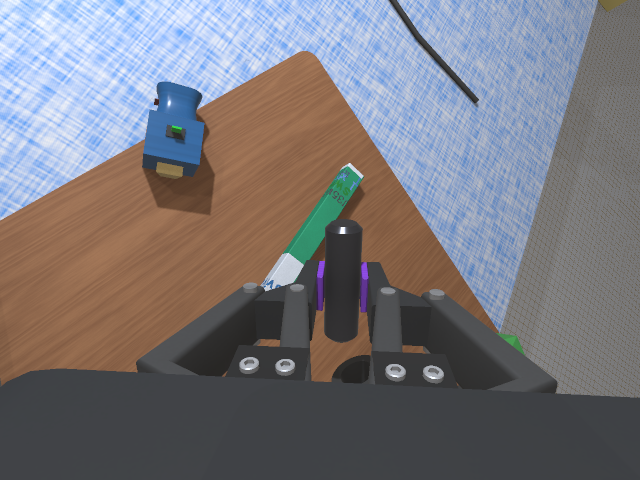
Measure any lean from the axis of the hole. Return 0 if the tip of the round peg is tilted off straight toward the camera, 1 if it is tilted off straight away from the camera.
1

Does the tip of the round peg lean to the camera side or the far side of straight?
It leans to the far side, by 5°.

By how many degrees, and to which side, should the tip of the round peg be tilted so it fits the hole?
21° to the right
